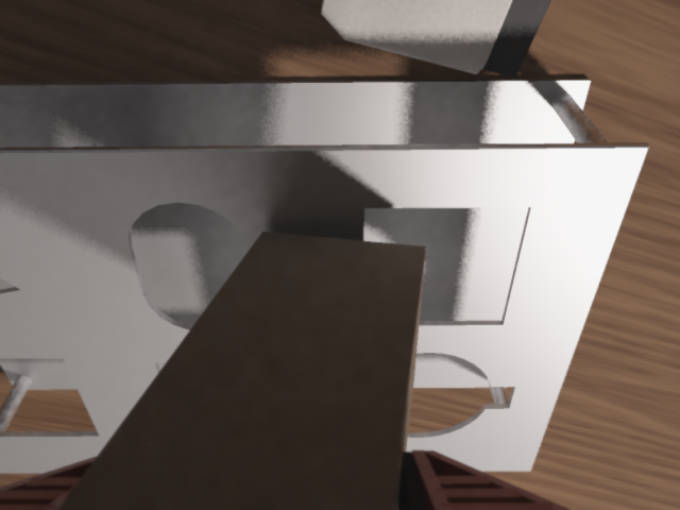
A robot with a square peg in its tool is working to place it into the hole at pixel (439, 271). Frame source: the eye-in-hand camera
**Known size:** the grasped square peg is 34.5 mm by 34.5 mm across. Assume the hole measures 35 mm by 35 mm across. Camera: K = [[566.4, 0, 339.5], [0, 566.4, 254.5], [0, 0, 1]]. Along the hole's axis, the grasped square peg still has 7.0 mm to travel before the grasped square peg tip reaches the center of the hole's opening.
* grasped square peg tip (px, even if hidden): [342, 305]
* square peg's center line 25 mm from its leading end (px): [317, 377]
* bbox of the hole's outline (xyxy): [361, 207, 531, 325]
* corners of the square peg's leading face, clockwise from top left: [270, 234], [420, 248], [409, 372], [276, 354]
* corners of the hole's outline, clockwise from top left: [364, 208], [531, 207], [503, 325], [361, 325]
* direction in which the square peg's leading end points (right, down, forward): [0.19, -0.45, 0.87]
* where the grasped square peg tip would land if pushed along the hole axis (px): [342, 285]
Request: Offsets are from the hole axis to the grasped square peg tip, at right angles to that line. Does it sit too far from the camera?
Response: Yes.
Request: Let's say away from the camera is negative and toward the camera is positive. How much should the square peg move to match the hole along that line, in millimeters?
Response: +1 mm
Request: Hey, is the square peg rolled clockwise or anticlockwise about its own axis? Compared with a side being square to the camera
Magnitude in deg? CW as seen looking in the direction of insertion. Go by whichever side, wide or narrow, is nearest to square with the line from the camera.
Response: 15 degrees anticlockwise
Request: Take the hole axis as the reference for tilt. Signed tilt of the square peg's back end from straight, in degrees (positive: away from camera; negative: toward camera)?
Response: -12°
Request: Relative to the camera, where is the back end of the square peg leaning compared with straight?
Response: Toward the camera
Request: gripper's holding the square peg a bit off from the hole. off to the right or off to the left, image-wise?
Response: to the left
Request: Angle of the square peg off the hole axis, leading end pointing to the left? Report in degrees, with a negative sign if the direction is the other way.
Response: -9
